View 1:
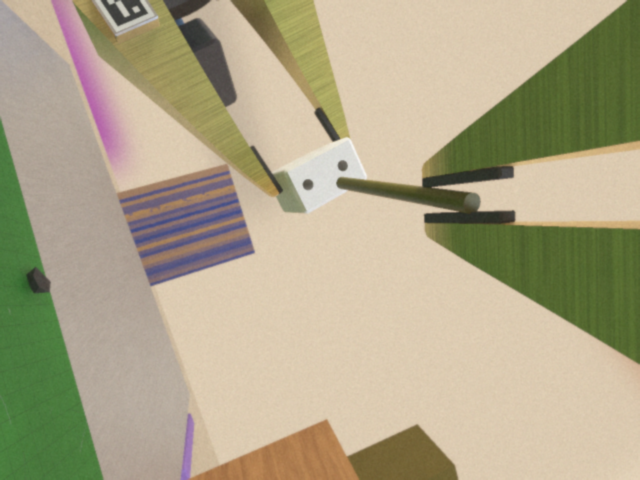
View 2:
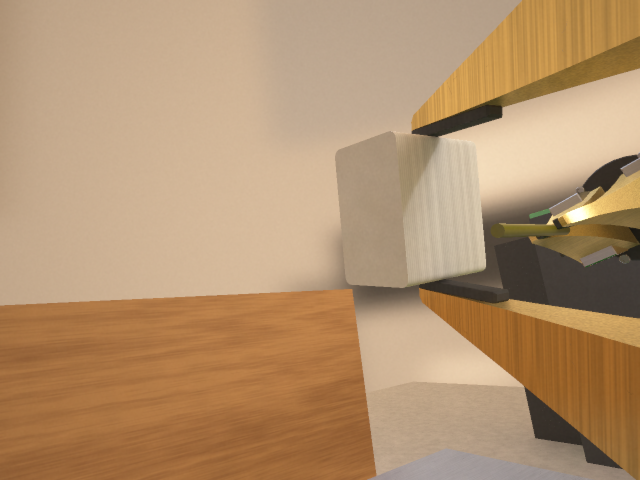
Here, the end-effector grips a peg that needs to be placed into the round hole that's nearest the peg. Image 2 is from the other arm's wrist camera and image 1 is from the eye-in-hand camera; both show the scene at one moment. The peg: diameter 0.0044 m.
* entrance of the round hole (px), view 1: (308, 184)
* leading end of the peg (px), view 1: (341, 182)
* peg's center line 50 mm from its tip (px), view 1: (432, 197)
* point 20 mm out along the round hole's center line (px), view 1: (327, 182)
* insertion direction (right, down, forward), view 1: [-0.37, -0.08, 0.93]
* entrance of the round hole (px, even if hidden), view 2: (454, 245)
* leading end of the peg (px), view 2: (497, 230)
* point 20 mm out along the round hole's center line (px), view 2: (495, 240)
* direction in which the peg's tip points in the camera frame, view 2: [-0.74, 0.02, -0.67]
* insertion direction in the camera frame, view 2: [-0.80, 0.07, -0.59]
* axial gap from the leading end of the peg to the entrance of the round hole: 25.3 mm
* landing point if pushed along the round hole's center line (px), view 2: (447, 236)
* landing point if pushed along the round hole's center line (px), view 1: (315, 186)

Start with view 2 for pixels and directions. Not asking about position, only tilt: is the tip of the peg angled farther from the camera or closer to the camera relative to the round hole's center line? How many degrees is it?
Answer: closer, 6.2 deg

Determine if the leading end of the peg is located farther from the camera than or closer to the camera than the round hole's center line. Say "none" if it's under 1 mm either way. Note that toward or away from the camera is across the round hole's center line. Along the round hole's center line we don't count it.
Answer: farther

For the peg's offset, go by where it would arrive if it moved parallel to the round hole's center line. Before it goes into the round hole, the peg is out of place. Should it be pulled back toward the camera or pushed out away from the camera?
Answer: Pulled back

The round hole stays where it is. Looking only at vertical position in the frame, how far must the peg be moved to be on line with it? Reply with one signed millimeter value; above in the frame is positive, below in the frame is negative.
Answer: -2.7 mm

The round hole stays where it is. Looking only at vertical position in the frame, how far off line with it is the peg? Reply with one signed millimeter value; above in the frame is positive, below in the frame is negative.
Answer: +2.7 mm

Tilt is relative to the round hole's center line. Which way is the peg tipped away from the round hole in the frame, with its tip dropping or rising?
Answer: rising

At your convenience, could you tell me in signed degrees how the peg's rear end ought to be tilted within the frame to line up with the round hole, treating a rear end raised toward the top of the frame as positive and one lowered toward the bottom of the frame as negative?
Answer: +2.4°

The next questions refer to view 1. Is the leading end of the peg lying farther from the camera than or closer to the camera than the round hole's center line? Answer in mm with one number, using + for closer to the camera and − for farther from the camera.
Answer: -3.2
